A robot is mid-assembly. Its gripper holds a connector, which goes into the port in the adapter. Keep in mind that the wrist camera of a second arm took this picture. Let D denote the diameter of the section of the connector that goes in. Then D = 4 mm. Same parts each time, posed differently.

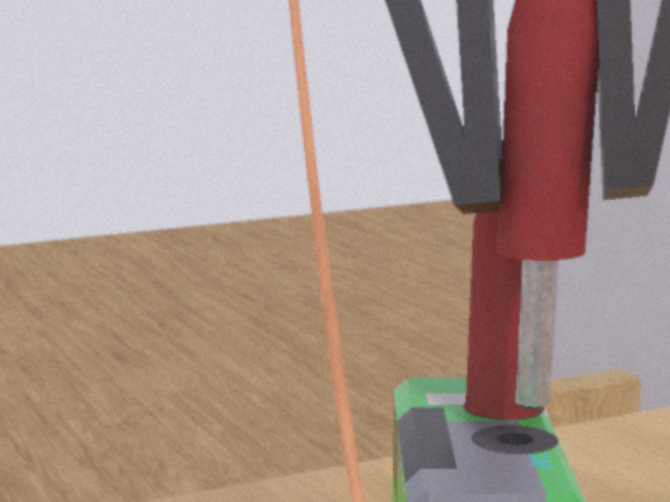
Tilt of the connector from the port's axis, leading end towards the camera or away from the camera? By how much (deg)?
0 degrees
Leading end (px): (532, 406)
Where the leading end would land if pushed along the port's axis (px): (530, 442)
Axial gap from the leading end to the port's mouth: 4 mm

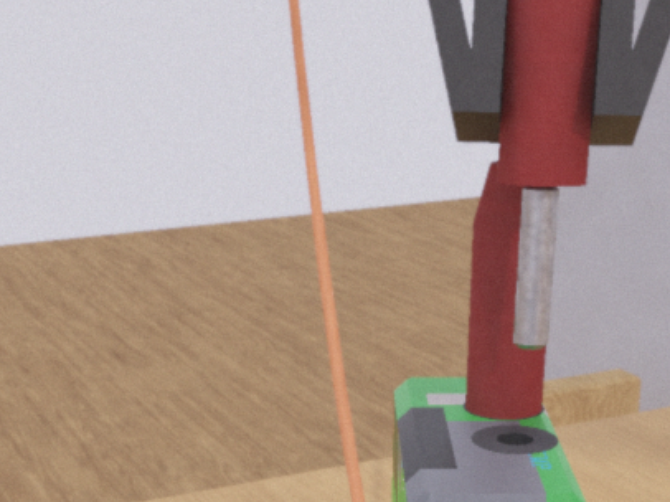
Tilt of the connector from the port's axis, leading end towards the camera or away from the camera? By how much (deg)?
5 degrees towards
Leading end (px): (530, 347)
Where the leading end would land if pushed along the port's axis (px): (524, 444)
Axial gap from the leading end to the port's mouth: 12 mm

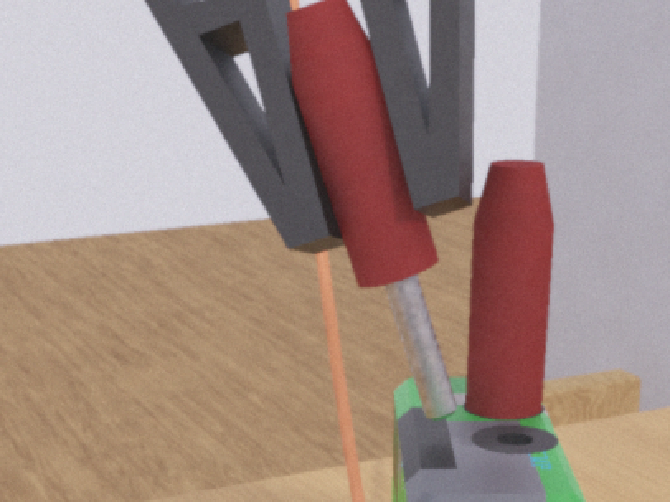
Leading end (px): (442, 415)
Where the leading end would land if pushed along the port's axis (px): (442, 433)
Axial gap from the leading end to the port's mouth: 2 mm

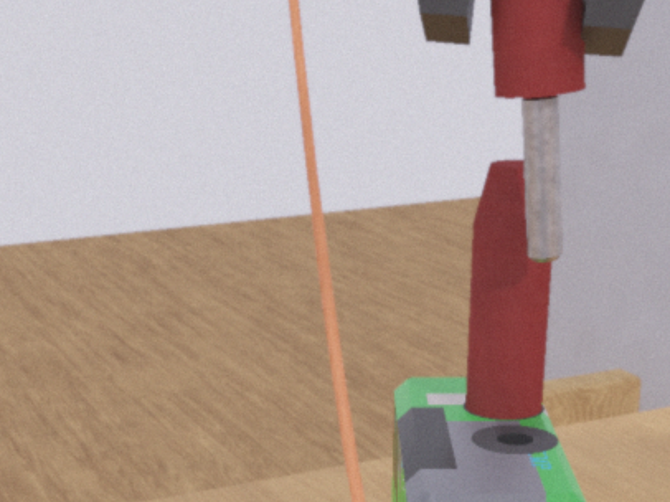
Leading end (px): (545, 259)
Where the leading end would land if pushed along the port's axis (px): (533, 435)
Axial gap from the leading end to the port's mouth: 21 mm

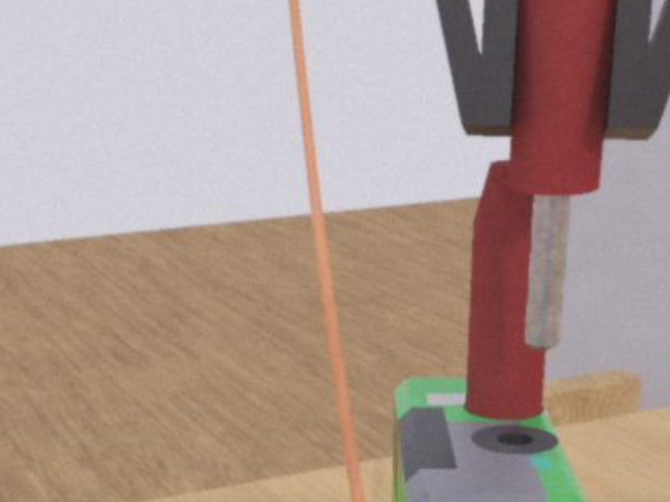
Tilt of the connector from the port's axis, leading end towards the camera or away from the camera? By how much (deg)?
4 degrees away
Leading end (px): (541, 345)
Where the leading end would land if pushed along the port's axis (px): (535, 445)
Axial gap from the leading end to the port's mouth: 12 mm
